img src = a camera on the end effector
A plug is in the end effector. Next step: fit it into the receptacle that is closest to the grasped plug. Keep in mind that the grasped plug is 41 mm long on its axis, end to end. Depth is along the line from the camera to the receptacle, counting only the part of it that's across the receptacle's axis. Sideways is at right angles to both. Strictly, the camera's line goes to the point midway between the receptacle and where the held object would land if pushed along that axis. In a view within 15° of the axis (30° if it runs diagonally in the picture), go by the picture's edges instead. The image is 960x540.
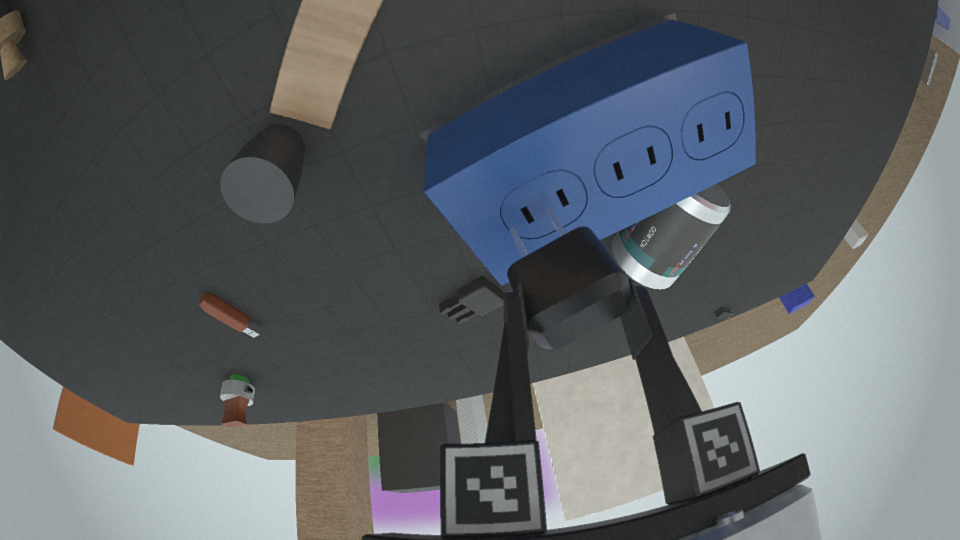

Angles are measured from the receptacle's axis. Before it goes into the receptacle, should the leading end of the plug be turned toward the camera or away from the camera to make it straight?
toward
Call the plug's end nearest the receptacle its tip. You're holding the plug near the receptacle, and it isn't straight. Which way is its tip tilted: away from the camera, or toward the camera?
away
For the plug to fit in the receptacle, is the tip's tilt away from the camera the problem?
Yes
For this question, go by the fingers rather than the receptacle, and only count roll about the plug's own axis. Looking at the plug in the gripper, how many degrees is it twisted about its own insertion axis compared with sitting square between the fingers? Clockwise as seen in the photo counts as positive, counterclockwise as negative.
-28°
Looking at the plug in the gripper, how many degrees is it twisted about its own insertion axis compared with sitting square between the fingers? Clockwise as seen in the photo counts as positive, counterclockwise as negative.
-28°
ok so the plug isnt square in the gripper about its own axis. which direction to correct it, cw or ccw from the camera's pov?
cw
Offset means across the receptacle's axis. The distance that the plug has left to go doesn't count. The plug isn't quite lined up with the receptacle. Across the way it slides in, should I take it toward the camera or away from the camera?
toward
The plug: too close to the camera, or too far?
Too far
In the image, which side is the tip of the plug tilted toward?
Left
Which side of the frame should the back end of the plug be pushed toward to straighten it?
Left
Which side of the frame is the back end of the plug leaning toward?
Right
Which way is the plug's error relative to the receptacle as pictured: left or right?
Left
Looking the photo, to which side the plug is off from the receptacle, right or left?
Left
